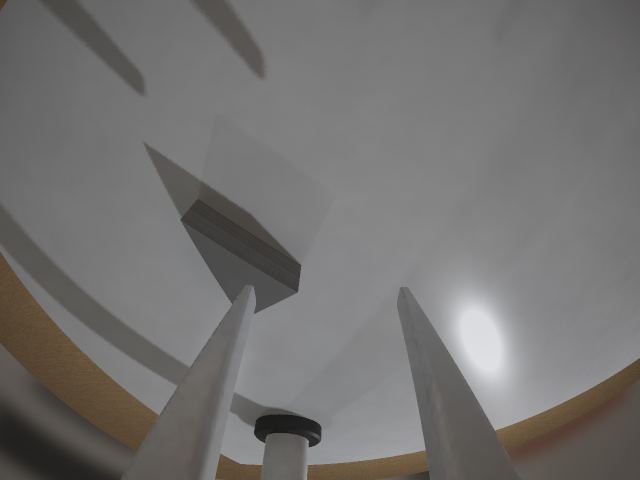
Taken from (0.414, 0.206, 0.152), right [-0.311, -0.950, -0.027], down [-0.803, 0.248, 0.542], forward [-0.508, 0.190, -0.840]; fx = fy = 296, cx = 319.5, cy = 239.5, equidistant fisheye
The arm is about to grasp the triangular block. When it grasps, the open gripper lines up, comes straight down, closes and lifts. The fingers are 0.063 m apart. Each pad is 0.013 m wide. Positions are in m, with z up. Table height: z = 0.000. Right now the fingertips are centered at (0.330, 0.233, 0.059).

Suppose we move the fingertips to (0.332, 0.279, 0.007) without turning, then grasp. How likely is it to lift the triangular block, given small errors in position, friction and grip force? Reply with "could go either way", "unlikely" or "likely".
likely

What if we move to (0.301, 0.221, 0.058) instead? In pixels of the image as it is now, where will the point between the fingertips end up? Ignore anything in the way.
(368, 329)
